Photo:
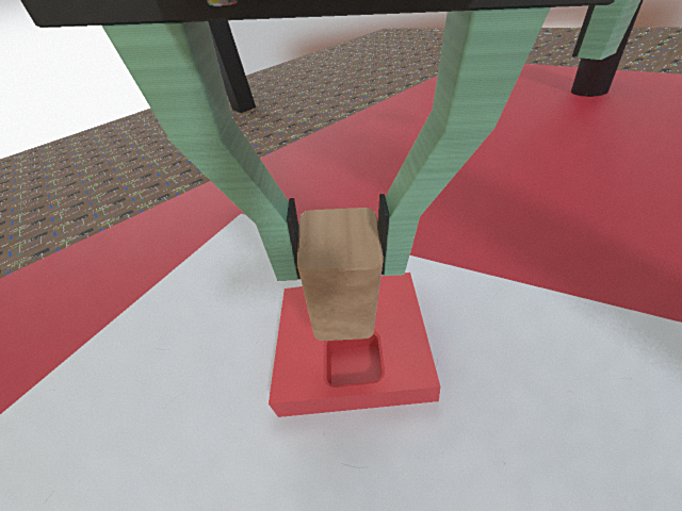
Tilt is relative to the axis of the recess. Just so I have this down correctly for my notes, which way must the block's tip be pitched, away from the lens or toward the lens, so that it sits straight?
Toward
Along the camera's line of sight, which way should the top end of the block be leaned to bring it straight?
Away from the camera
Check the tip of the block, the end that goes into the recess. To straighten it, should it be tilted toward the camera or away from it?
Toward the camera
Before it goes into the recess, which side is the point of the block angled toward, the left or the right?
It's angled toward the left.
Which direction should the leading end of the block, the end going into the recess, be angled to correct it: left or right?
right
